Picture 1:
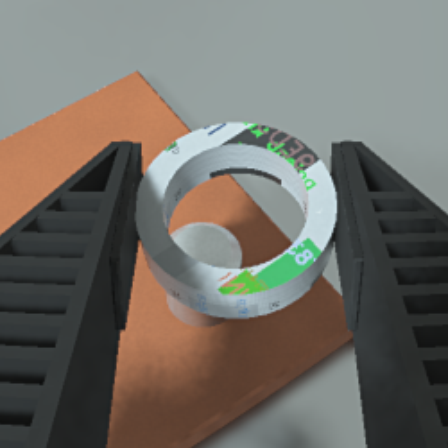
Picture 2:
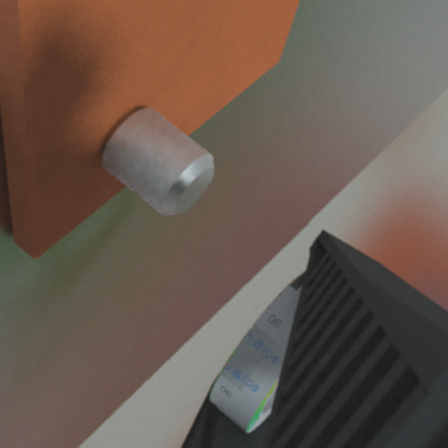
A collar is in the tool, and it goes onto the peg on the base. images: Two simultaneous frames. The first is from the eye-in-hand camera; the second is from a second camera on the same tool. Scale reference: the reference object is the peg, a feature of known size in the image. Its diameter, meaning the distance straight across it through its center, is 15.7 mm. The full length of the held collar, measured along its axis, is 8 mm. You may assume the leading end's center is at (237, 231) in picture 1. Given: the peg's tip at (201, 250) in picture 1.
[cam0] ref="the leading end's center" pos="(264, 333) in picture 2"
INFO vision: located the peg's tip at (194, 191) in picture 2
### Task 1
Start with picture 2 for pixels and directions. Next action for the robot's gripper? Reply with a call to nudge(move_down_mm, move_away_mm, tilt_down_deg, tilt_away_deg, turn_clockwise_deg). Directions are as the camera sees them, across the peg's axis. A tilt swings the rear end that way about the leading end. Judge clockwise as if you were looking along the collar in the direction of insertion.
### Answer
nudge(-12.6, 10.3, 1, 4, 0)
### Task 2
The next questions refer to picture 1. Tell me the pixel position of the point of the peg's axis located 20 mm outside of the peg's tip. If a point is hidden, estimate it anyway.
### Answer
(197, 191)
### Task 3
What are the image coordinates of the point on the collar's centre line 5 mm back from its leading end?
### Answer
(236, 215)
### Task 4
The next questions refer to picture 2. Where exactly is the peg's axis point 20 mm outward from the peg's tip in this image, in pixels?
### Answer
(271, 252)
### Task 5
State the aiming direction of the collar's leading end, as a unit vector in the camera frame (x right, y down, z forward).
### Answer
[-0.78, -0.58, 0.24]
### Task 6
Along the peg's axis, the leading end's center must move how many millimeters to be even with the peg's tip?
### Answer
30 mm
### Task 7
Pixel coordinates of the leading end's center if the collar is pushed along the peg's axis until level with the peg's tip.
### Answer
(141, 231)
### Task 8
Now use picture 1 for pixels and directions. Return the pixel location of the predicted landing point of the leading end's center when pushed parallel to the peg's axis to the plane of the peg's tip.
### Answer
(237, 317)
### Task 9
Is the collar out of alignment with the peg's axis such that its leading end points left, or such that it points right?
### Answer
Right
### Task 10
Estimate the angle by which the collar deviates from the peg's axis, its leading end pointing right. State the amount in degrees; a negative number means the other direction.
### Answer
+3
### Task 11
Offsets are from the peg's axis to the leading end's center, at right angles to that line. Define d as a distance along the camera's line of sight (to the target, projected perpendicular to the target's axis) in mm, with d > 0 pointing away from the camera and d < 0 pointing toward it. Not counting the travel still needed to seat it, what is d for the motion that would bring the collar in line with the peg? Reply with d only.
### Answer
15
